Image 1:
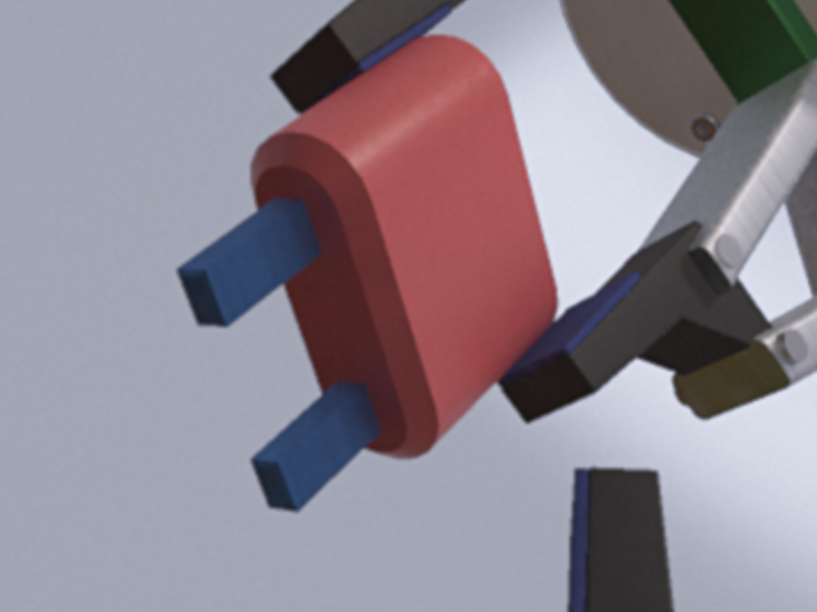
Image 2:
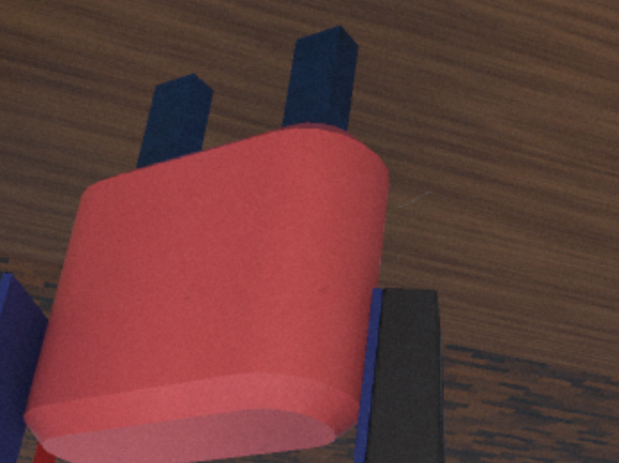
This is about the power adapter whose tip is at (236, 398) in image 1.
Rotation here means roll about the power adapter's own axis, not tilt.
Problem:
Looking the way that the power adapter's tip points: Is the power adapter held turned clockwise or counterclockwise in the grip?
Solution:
counterclockwise
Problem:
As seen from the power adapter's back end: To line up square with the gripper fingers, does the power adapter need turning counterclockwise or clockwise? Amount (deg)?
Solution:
clockwise, 26°
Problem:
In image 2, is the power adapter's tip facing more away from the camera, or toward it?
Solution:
away
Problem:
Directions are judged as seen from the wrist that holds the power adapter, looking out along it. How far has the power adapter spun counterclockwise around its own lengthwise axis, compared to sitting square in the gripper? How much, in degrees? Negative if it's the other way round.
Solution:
26
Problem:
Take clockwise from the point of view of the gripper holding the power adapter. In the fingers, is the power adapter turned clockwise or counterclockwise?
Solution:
counterclockwise
